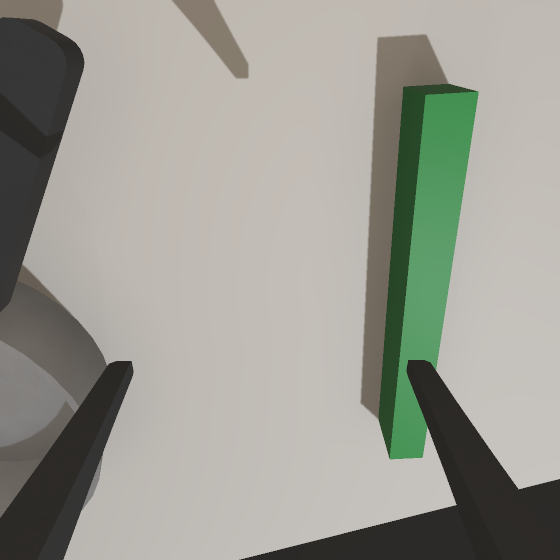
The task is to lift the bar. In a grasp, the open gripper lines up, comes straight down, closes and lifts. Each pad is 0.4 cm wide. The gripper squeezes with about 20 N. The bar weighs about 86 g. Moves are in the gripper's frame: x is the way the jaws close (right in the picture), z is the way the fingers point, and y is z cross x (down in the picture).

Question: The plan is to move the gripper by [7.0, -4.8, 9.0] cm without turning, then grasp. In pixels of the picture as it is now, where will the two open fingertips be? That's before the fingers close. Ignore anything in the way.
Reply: [364, 110] and [543, 111]

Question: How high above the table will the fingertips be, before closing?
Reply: 1.2 cm

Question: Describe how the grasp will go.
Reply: It's held firmly, and lifts cleanly.
